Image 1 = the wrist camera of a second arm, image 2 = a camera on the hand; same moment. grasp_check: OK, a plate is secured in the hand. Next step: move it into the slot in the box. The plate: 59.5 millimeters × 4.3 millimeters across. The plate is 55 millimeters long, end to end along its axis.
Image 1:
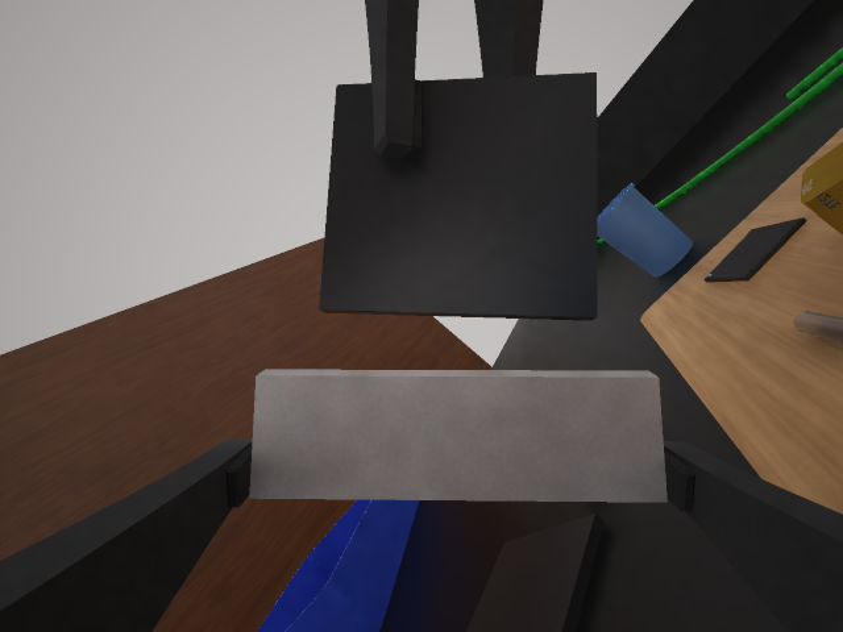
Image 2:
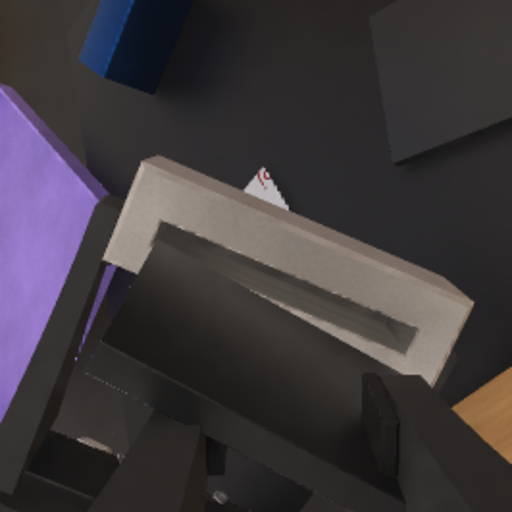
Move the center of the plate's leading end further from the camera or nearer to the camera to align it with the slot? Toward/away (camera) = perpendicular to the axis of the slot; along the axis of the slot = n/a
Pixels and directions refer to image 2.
nearer
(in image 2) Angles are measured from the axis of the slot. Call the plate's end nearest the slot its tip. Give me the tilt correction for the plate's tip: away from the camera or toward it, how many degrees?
Away from the camera, 1.9°
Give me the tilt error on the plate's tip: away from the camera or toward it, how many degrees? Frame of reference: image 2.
Toward the camera, 1.9°
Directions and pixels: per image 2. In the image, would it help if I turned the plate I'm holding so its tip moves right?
Yes
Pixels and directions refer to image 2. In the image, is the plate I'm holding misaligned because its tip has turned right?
No
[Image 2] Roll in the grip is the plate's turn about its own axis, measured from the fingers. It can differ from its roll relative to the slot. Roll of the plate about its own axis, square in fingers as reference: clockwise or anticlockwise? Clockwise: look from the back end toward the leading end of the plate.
clockwise
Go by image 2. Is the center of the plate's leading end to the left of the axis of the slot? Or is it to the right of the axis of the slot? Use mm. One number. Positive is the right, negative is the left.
-1.6
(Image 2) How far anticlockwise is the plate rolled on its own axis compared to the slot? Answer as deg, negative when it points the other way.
-6.7
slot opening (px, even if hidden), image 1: (451, 371)
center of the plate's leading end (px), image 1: (452, 315)
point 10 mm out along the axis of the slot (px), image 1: (451, 326)
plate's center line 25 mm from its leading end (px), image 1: (456, 206)
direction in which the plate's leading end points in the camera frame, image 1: [-0.05, 0.99, -0.12]
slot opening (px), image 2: (285, 289)
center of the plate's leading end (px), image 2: (281, 318)
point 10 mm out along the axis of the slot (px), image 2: (287, 301)
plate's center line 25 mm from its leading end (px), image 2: (293, 369)
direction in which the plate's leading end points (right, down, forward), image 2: [-0.02, -0.17, 0.99]
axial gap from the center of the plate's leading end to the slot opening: 12.0 mm
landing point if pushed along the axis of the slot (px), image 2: (279, 302)
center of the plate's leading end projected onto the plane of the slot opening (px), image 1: (452, 370)
